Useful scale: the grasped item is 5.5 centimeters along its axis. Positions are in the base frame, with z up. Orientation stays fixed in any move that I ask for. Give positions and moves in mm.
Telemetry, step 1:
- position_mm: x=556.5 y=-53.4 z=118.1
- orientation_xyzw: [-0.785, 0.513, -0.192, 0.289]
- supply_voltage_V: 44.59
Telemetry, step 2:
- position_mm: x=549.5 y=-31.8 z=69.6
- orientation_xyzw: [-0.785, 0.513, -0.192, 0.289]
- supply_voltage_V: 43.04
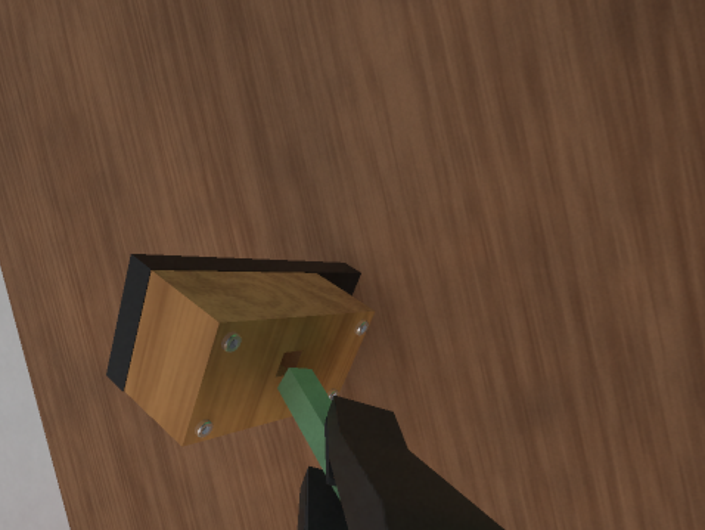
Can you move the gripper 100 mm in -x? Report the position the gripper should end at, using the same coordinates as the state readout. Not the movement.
x=449.5 y=-31.8 z=69.6
